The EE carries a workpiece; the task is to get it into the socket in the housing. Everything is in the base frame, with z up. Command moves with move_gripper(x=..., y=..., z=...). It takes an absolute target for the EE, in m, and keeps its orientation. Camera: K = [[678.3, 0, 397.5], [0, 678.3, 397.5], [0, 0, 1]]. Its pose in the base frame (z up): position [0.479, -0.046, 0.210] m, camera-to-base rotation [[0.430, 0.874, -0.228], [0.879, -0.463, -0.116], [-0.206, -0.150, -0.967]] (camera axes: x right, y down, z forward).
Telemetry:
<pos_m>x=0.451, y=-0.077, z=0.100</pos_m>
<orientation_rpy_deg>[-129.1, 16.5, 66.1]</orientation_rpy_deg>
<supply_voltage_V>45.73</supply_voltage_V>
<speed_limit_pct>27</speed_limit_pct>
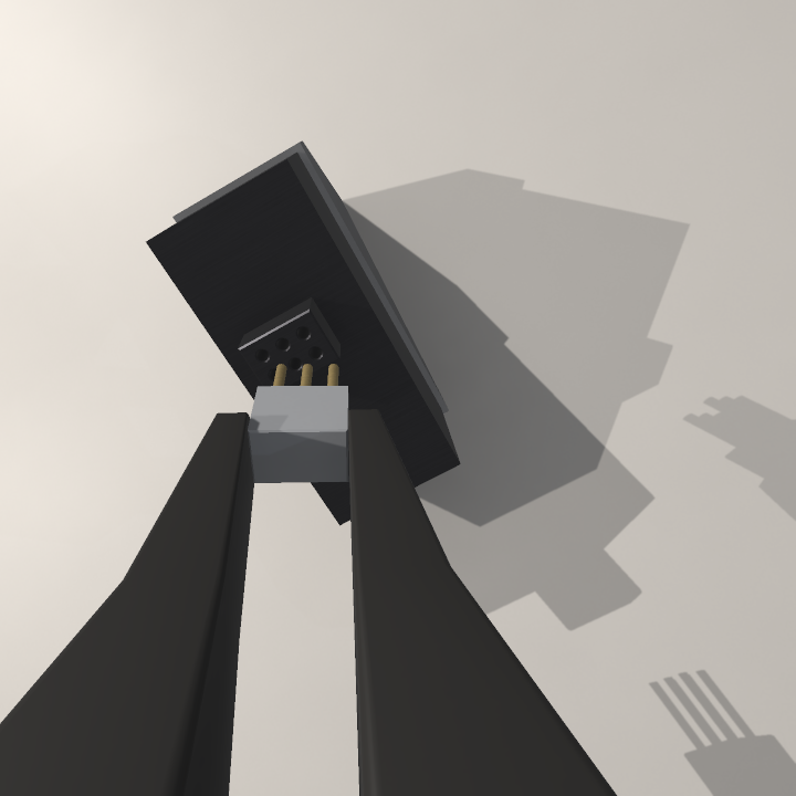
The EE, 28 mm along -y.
move_gripper(x=0.451, y=-0.105, z=0.100)

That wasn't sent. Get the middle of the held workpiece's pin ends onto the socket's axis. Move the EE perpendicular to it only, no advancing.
move_gripper(x=0.448, y=-0.081, z=0.102)
